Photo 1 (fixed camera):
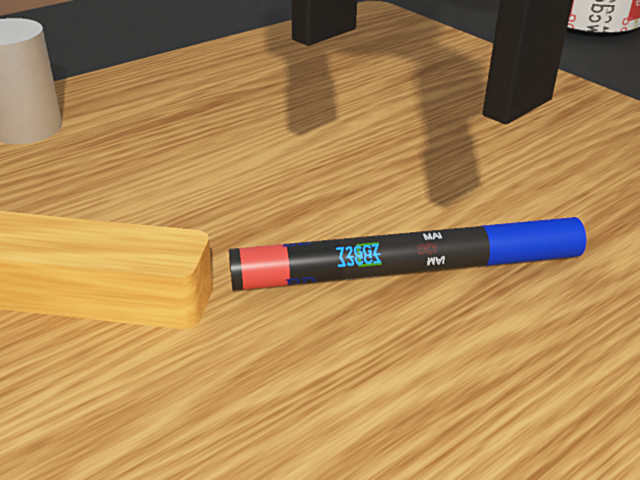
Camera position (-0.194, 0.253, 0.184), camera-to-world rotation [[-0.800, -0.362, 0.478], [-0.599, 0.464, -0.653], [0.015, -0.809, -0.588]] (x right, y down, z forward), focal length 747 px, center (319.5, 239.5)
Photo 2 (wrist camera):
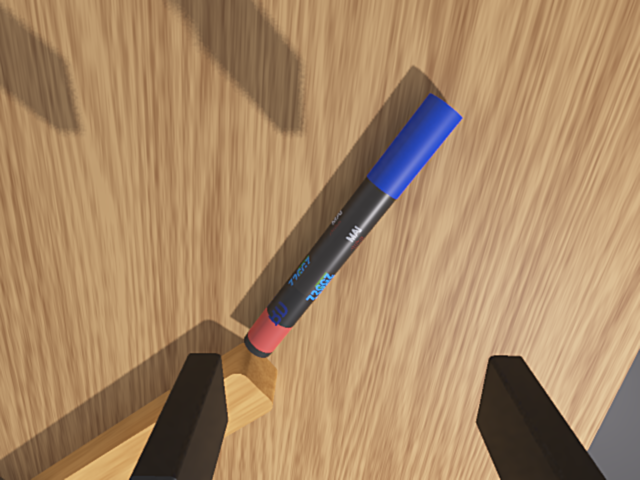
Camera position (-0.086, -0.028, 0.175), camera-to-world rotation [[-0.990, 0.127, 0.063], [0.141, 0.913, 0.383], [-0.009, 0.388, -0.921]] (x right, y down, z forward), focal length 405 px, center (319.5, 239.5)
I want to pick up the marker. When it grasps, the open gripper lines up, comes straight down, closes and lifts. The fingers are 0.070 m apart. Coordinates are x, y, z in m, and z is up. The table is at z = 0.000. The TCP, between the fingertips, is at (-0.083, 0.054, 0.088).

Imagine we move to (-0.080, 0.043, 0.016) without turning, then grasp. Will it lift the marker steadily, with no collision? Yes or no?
No
